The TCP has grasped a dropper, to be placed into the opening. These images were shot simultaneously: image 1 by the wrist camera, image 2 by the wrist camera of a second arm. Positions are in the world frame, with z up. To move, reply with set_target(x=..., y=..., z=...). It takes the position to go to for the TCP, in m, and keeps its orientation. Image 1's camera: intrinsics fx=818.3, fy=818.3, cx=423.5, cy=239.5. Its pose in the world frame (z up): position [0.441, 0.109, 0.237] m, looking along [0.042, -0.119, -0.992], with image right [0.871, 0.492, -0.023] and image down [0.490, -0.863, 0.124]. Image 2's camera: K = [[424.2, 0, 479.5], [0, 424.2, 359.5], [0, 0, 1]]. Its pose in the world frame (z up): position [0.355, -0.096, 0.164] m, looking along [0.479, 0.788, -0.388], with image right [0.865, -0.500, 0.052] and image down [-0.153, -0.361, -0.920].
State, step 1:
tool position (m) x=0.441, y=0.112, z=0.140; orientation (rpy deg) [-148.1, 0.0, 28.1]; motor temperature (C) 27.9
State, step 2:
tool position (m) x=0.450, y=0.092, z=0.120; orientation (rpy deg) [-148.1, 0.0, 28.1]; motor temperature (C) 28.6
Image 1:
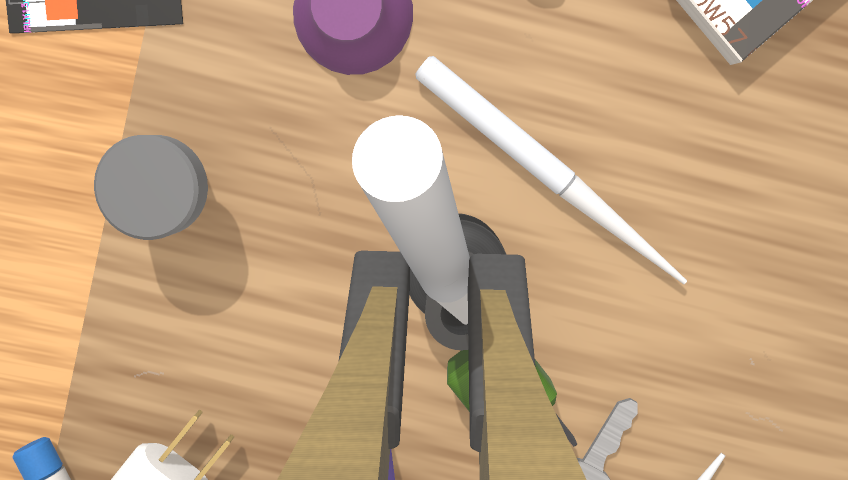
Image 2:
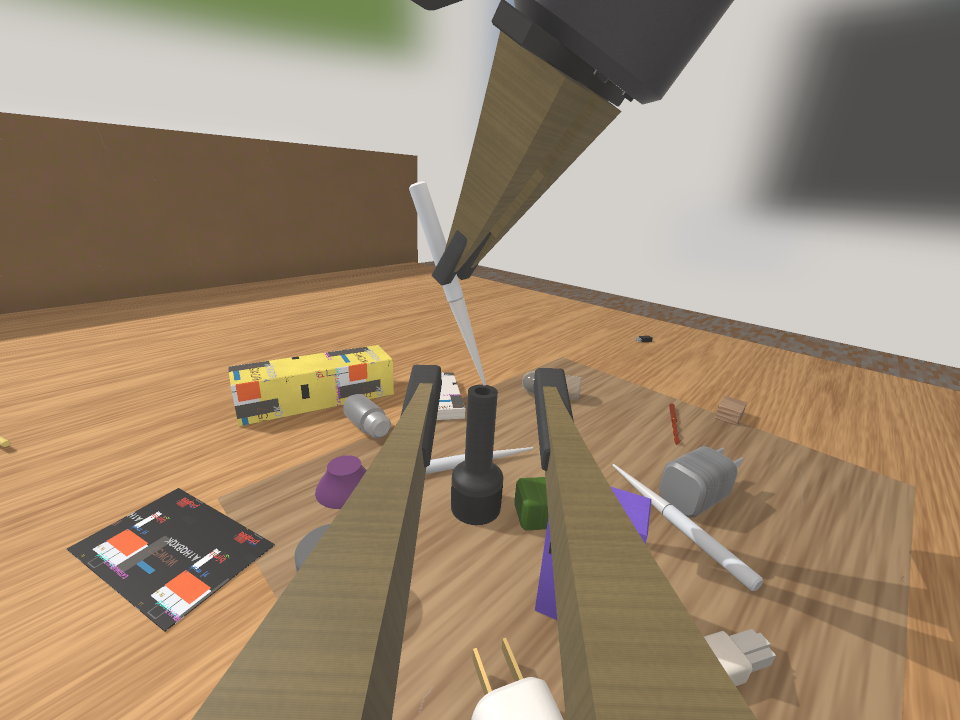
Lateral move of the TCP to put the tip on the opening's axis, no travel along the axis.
set_target(x=0.449, y=0.092, z=0.120)
